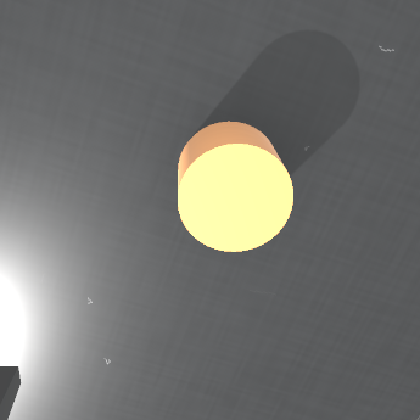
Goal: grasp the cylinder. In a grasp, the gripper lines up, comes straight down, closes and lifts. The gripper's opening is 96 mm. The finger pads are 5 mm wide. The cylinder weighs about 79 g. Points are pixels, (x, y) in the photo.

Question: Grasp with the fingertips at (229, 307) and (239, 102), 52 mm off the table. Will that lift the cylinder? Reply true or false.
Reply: false
